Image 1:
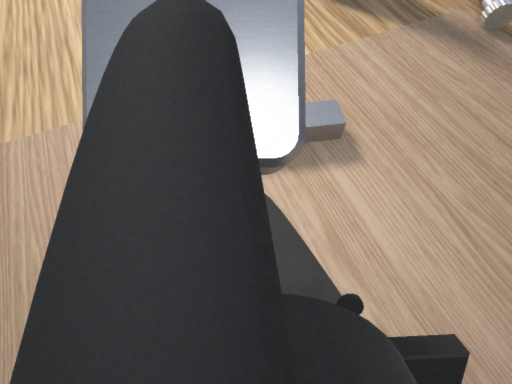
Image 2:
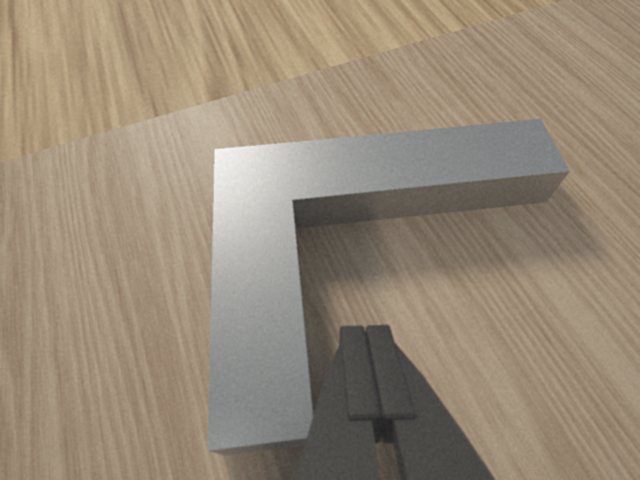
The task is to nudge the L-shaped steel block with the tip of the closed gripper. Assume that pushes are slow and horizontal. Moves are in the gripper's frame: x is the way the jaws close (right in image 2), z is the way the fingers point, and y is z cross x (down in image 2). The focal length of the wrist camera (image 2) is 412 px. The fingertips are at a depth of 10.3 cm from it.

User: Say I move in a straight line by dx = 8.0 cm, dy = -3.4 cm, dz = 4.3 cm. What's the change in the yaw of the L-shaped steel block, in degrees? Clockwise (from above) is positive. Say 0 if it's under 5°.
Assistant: 0

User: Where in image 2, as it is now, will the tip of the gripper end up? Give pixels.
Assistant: (601, 161)
